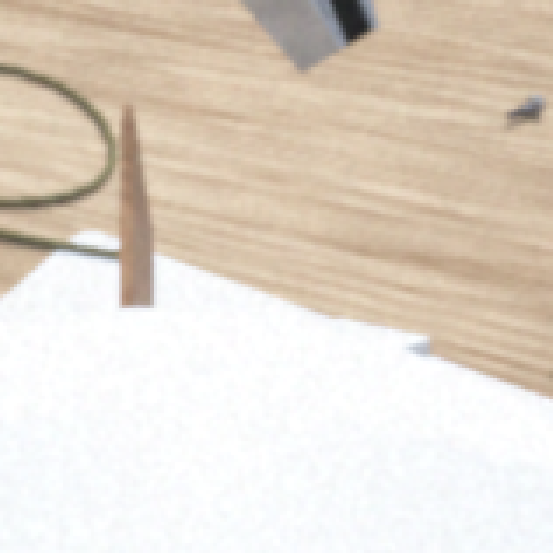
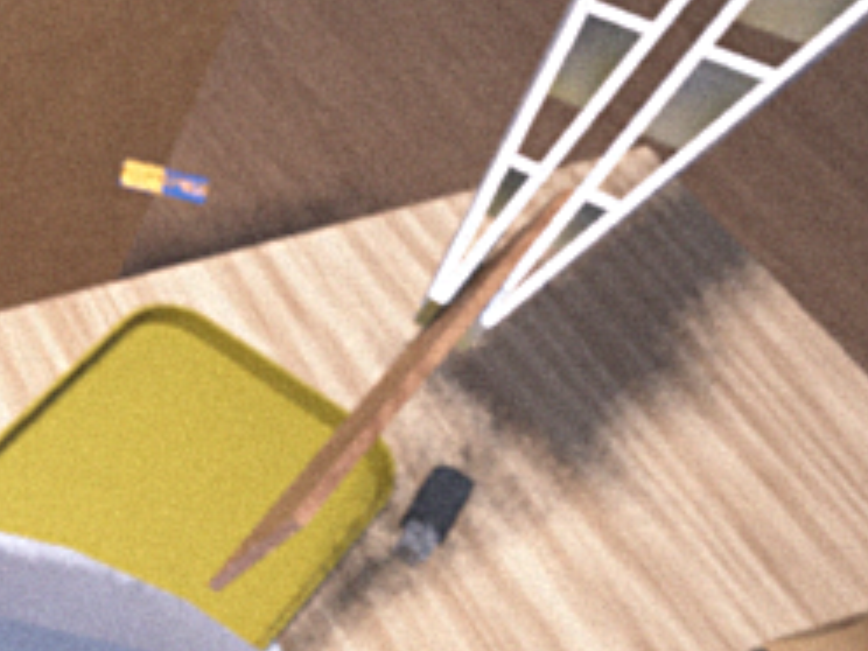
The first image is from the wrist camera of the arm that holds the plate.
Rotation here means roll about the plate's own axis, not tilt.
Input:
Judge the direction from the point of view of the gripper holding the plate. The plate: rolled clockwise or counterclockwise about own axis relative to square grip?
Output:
Counterclockwise
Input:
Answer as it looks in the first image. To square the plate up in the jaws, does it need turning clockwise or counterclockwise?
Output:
Clockwise
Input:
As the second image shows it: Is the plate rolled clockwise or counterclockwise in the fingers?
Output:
Clockwise
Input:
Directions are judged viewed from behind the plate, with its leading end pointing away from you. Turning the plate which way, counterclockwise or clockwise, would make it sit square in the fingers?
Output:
Clockwise
